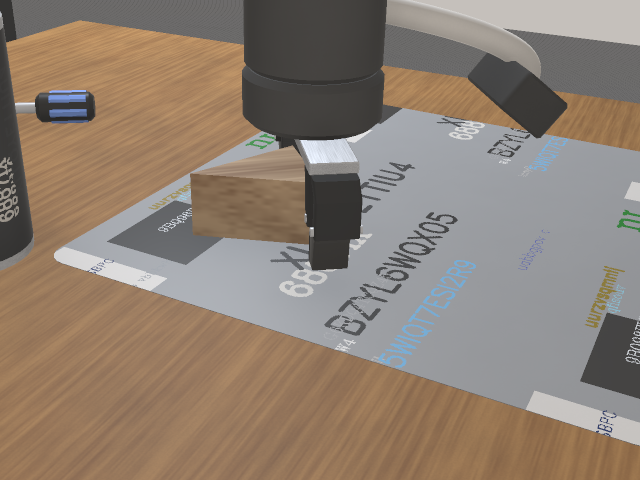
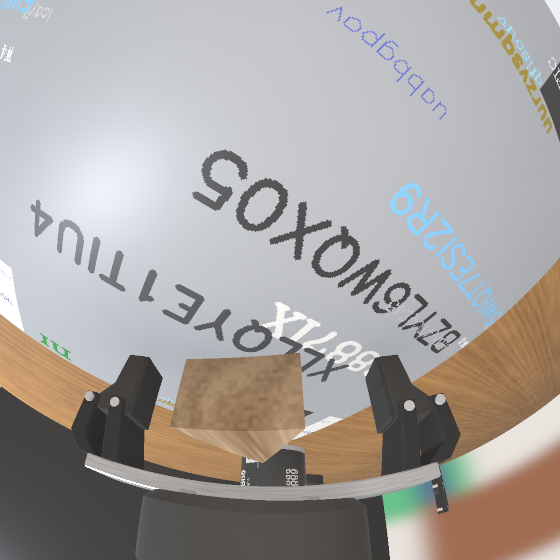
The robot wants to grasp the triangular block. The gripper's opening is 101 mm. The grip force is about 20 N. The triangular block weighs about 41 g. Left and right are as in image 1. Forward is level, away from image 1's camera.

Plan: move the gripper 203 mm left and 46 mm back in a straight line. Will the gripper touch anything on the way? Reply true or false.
true
